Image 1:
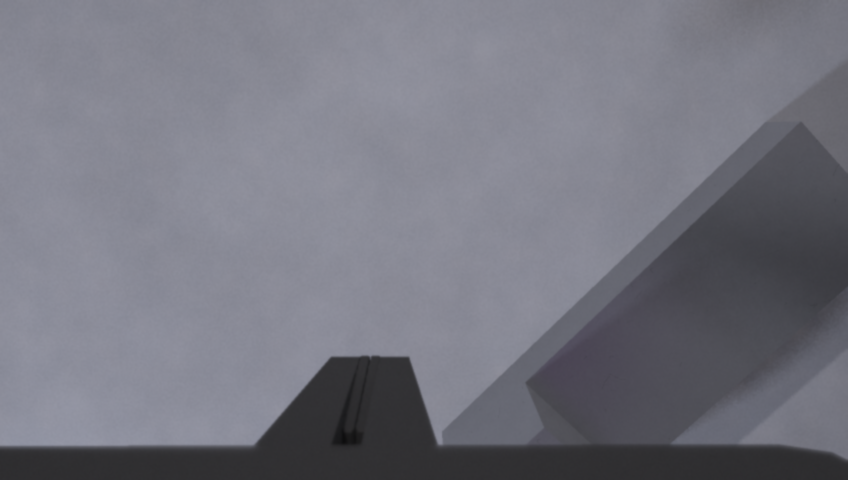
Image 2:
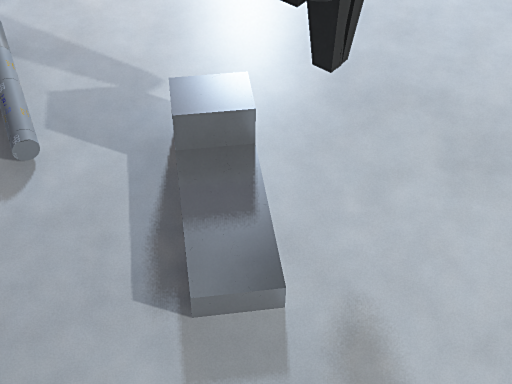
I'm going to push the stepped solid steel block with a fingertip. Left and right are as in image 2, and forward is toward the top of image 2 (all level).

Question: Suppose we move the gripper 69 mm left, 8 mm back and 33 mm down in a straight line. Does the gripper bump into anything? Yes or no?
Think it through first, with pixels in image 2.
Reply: Path of the gripper's tip: (329, 63) to (208, 117)
Height above the table: 58 mm to 24 mm
After 39 mm, a finger hits the stepped solid steel block at (252, 92).
Answer: Yes
